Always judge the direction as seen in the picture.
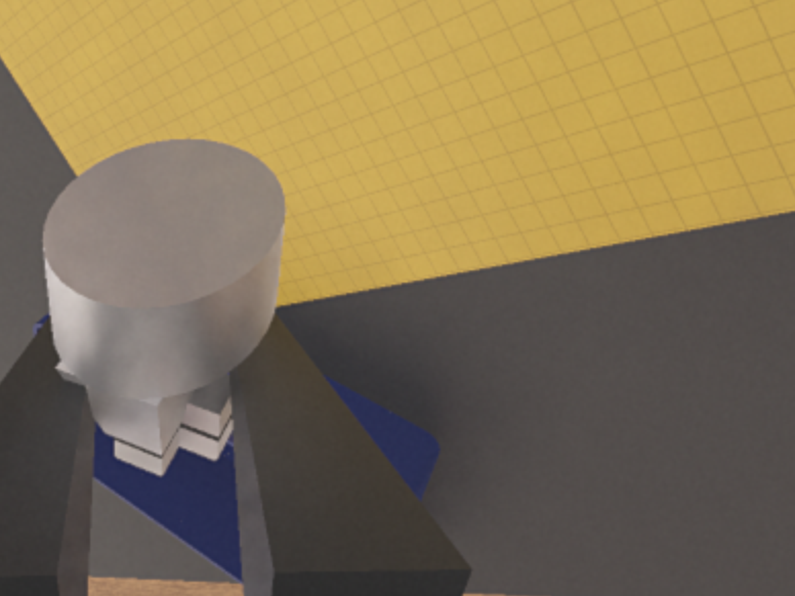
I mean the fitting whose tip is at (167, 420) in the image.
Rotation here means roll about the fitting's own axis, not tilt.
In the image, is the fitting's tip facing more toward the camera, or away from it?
away
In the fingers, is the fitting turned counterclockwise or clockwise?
clockwise
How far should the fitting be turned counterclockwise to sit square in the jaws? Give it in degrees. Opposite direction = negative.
26.3
